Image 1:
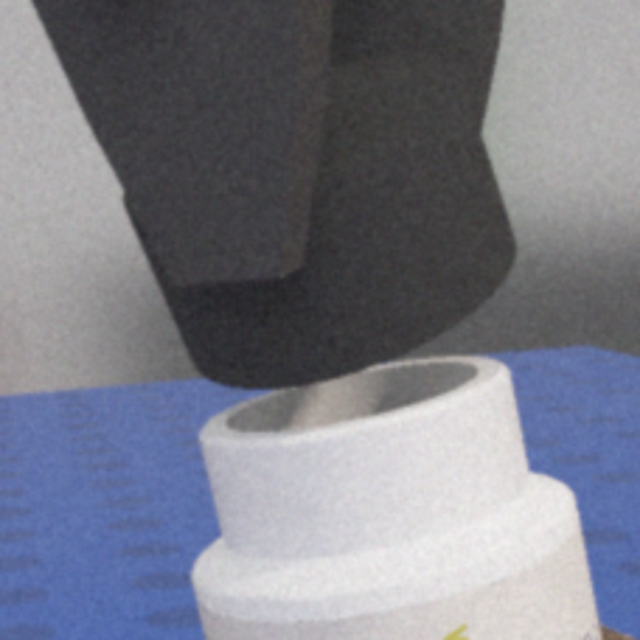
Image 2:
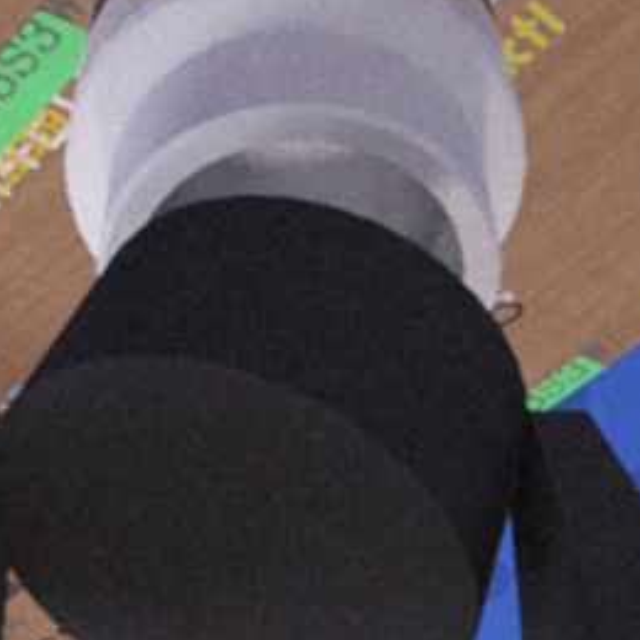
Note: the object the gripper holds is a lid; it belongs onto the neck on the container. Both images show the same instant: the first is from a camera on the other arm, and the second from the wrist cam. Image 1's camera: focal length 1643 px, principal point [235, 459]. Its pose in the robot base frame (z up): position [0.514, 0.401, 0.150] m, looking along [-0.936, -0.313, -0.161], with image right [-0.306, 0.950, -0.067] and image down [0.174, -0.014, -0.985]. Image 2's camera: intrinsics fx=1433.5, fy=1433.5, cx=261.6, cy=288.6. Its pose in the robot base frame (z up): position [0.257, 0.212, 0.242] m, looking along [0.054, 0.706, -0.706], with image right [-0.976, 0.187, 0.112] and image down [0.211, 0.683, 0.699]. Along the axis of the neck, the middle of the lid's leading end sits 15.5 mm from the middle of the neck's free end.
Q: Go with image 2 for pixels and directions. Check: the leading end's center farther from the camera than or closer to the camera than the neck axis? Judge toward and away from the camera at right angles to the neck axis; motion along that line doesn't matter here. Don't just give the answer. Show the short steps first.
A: Image 2: leading end at [300, 387], neck at [298, 281]
Image 1: leading end at [350, 297], neck at [351, 395]
Let g be the gap along the axis, d the offset away from image 2's camera, and s the offset to the right in image 2
s ≈ -0.2 mm
In image 2 it looks 12.3 mm out along the axis: 0.61 g + 0.79 d = 12.3
In image 1 it looks 15.0 mm out along the axis: 0.98 g - 0.07 d + 0.16 s = 15.0
Solving: g = 15.6 mm, d = 3.5 mm
=> Farther
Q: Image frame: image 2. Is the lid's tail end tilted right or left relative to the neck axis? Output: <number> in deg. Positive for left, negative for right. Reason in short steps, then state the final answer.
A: Leading end at [300, 387]
20 mm back along its center line: [245, 506]
If it were straight, that would be at [304, 514]
The difference has a component of 59.3 px left
At about 9.45 px/mm, that's 59.3 / 9.45 = 6.3 mm
Its tail end leans asin(6.3 / 20) = 18° that way, so its leading end points right
=> 18
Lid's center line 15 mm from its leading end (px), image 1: [318, 212]
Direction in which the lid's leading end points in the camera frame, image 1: [0.36, 0.82, 0.45]
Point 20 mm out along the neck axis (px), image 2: [302, 390]
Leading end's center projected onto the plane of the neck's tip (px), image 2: [298, 303]
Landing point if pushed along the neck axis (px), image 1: [371, 393]
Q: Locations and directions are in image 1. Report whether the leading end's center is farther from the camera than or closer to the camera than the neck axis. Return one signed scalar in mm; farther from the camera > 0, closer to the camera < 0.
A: -1.6
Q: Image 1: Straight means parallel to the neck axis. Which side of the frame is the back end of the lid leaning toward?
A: Left
